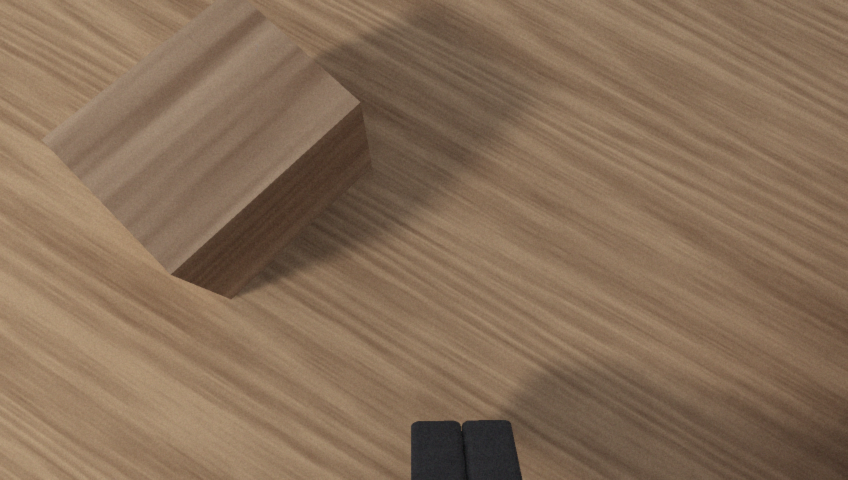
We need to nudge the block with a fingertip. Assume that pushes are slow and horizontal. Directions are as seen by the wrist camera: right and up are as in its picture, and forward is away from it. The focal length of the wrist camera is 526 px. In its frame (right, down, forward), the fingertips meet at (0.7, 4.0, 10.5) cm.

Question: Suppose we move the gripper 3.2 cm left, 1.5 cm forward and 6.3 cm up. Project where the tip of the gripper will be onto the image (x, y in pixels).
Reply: (314, 141)

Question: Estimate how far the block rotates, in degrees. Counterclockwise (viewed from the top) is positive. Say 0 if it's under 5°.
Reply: 27
